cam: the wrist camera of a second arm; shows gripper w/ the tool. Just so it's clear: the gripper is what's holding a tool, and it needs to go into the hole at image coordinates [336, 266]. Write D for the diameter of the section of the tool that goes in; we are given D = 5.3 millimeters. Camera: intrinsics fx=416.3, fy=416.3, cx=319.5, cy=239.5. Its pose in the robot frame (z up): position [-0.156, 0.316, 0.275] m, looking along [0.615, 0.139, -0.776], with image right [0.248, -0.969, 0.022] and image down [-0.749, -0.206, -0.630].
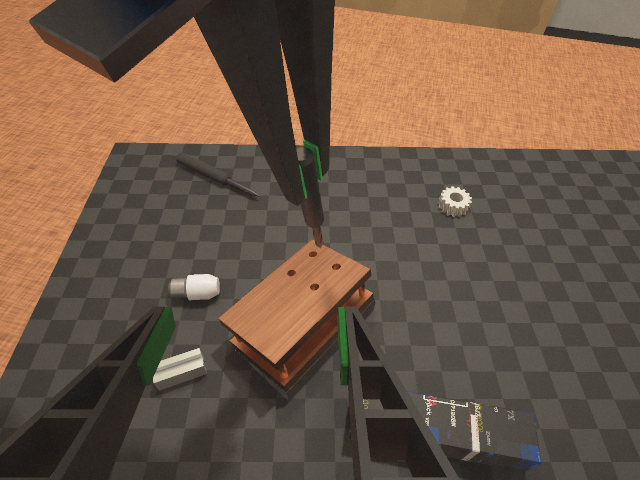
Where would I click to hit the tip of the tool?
(320, 248)

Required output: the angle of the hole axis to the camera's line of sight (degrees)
45 degrees

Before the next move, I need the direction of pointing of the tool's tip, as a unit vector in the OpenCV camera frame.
[0.09, 0.45, 0.89]

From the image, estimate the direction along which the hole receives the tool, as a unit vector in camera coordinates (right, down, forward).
[0.15, 0.73, 0.66]

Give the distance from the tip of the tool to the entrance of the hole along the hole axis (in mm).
20.3 mm

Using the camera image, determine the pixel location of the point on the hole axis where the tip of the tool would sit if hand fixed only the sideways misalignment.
(332, 245)

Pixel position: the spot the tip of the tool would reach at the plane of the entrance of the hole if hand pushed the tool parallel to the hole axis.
(324, 269)

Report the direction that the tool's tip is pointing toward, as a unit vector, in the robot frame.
[0.23, -0.06, -0.97]

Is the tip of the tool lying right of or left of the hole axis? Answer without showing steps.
Left

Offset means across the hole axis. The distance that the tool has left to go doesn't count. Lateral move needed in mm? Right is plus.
8.2 mm

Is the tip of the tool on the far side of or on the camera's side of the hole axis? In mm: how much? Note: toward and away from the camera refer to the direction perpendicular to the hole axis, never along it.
Camera's side, 0.4 mm

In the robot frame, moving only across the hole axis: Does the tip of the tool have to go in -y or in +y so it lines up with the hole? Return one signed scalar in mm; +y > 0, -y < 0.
-7.4

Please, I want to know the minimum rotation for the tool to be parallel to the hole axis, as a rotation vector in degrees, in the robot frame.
[-9, 19, -3]

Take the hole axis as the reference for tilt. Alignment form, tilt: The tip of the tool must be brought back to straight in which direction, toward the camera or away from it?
The tip must be brought back 21° toward the camera.

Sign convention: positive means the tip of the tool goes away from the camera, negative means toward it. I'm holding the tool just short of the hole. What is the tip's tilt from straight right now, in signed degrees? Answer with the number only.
21
